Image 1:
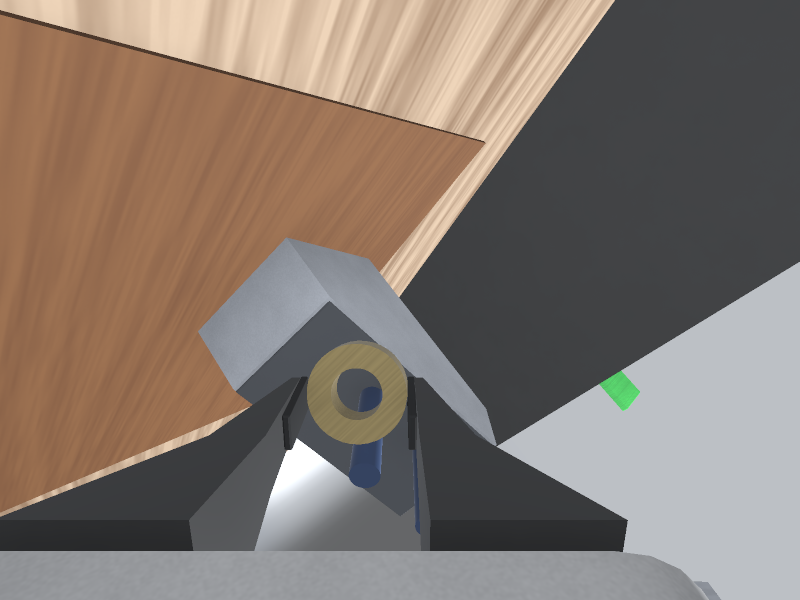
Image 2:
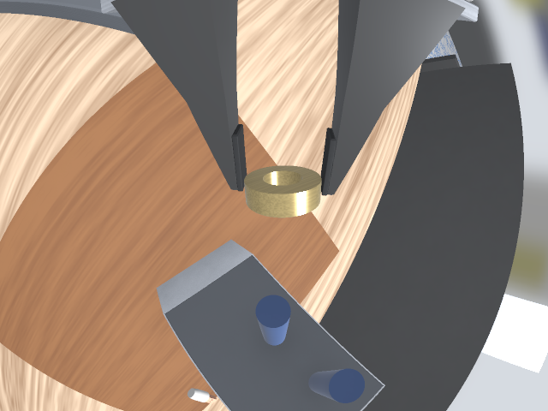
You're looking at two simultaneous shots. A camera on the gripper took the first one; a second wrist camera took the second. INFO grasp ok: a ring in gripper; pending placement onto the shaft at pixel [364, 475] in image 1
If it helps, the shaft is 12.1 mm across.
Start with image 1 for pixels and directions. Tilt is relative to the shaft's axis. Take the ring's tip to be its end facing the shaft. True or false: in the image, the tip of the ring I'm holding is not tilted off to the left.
True
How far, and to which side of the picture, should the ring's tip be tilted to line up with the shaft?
6° to the left
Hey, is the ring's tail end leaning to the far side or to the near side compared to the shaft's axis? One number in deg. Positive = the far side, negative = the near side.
-21
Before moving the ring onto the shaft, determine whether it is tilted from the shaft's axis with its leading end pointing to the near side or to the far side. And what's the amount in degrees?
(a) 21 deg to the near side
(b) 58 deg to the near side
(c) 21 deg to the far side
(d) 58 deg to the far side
c
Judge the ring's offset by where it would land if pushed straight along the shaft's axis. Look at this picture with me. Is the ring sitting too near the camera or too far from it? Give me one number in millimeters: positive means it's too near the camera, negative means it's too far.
+44.2 mm
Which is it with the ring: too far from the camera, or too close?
Too close to the camera, 44.2 mm.
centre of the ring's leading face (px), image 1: (360, 387)
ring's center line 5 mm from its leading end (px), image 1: (358, 391)
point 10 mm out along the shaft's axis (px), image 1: (362, 496)
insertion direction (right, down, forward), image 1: [0.00, -0.38, 0.93]
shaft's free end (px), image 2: (273, 311)
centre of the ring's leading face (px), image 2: (283, 199)
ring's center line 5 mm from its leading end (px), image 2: (282, 188)
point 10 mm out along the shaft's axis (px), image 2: (272, 302)
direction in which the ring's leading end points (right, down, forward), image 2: [0.04, 0.88, 0.47]
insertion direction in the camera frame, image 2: [0.01, 0.65, 0.76]
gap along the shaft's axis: 7.9 mm
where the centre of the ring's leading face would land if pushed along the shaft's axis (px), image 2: (282, 211)
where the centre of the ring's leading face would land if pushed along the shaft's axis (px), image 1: (362, 374)
